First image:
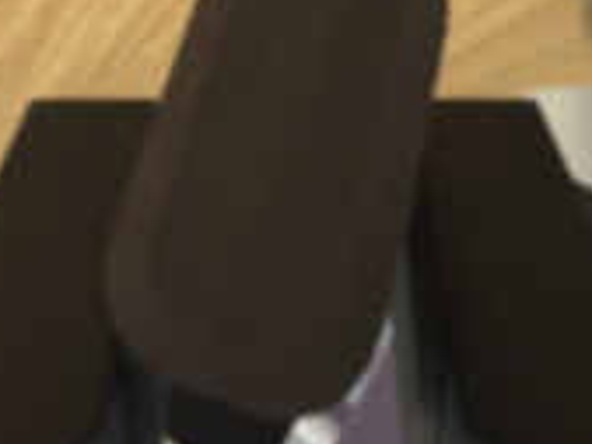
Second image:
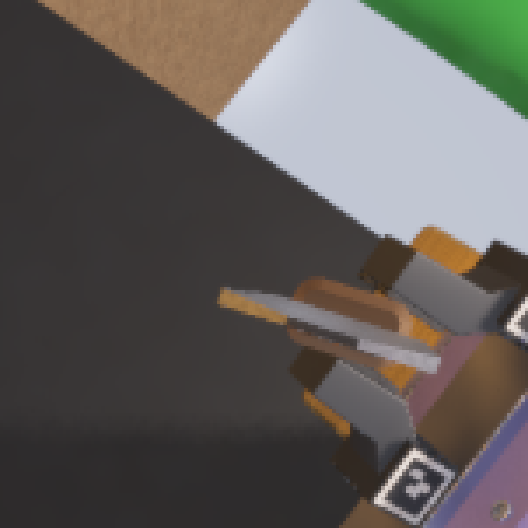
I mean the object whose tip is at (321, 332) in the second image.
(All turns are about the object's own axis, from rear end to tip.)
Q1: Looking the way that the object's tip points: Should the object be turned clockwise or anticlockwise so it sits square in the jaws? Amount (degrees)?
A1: Anticlockwise, 18°
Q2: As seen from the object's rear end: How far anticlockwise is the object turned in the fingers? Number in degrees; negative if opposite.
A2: -18
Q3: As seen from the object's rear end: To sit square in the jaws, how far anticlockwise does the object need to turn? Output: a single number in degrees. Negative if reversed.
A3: +18
